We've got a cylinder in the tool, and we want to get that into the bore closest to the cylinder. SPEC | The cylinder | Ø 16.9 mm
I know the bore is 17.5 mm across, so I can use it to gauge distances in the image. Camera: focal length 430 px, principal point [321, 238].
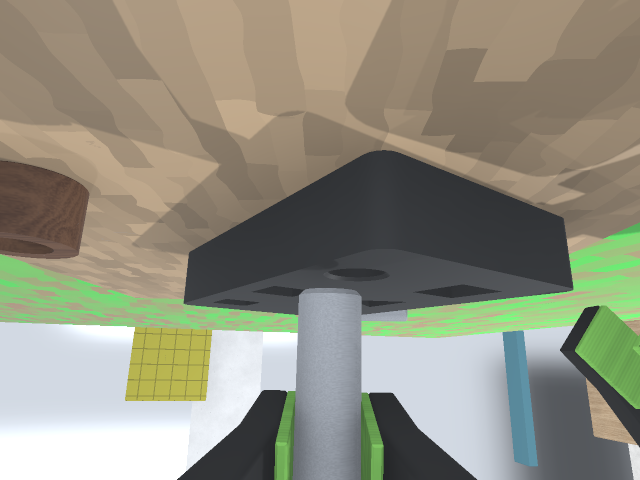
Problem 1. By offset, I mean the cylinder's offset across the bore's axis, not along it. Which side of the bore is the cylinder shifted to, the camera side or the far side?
The camera side, 10.4 mm.
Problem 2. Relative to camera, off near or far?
Near
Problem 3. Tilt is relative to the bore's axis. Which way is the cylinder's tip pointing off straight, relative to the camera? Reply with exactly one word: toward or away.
toward
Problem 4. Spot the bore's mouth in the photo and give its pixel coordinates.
[356, 275]
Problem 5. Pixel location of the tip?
[330, 290]
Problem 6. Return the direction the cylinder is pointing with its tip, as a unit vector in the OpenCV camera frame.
[0.02, -0.97, 0.22]
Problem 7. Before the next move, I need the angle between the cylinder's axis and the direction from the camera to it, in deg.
84°
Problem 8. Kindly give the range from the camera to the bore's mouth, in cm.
12.9 cm
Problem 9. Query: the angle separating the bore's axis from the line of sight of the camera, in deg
79°
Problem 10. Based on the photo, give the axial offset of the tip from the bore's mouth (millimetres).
6.4 mm
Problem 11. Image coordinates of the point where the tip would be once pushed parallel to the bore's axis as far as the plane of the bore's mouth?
[330, 267]
